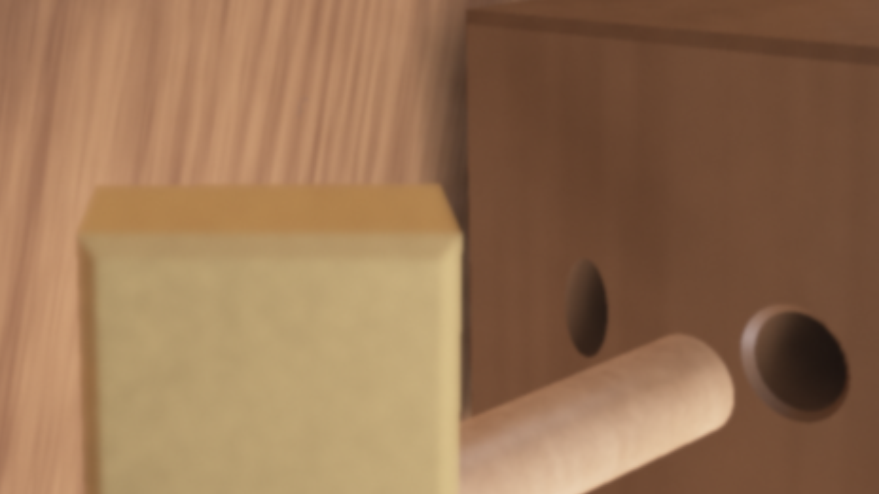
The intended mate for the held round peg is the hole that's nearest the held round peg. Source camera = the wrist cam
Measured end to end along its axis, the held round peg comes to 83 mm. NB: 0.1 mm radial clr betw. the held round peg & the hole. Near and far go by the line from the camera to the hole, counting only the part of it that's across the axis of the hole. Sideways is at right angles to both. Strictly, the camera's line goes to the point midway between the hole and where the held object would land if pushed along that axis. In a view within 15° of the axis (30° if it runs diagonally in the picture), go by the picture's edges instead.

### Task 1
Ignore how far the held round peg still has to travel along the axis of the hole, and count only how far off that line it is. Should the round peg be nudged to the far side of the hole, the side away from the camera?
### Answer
No

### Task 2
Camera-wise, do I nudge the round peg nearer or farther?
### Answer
nearer

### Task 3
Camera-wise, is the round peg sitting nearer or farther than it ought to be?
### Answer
farther

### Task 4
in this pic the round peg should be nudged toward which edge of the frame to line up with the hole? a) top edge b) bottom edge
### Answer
b

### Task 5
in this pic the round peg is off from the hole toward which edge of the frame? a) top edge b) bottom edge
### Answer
a

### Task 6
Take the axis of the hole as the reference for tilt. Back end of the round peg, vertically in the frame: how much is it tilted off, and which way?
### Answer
3°, down

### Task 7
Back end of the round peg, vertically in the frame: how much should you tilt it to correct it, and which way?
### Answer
3°, up

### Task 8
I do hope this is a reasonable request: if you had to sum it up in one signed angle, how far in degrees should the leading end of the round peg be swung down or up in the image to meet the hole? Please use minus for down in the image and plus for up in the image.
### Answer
-3°
